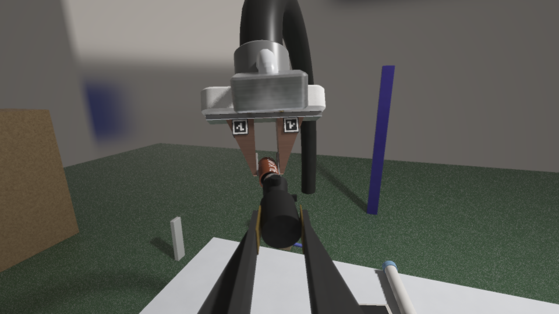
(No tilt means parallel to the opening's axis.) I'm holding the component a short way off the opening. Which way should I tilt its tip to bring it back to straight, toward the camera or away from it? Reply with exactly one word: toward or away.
away
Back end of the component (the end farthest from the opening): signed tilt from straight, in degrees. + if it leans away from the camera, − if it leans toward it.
2°
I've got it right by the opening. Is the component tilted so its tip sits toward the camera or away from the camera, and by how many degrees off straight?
Tip toward the camera, 2°
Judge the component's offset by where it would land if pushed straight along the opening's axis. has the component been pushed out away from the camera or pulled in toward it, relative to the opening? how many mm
pulled in toward the camera, 11.5 mm
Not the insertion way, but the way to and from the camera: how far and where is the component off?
11.5 mm too close to the camera
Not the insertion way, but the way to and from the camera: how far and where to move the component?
11.5 mm farther from the camera
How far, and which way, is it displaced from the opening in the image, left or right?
3.0 mm right
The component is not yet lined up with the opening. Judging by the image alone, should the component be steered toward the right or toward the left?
Toward the left
